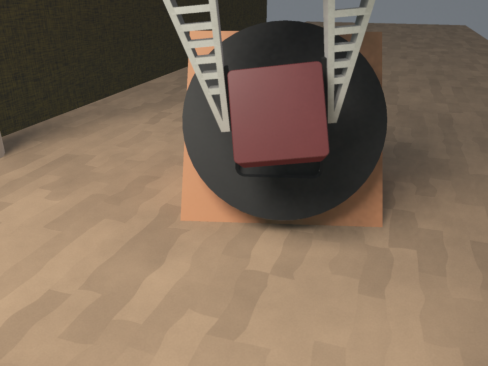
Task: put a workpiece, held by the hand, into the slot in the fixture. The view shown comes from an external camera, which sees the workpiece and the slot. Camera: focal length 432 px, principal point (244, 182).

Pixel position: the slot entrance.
(279, 134)

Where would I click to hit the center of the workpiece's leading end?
(278, 123)

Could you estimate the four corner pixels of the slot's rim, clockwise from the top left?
(240, 94), (321, 95), (320, 175), (238, 173)

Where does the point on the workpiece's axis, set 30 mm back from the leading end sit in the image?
(277, 113)

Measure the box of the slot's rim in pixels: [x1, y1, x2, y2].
[238, 94, 321, 175]

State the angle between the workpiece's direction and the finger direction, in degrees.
65.2 degrees

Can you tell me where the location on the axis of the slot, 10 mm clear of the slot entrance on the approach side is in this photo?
(280, 130)

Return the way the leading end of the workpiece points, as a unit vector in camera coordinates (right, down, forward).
[0.10, 0.03, 0.99]

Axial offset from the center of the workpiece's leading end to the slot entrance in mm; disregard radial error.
Hard to tell from nearly end-on: about 22 to 51 mm. A side view would settle it.

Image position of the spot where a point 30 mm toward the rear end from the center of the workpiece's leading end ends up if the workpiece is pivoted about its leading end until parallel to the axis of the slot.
(280, 109)

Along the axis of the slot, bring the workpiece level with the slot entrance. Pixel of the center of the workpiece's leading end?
(277, 133)

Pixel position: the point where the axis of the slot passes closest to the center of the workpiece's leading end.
(280, 124)

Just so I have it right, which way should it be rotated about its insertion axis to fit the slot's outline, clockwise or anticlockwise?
Clockwise

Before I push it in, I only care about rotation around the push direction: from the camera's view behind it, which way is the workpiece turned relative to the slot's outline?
Counterclockwise

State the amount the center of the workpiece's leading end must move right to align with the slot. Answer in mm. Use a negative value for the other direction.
1.2

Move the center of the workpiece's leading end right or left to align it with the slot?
right
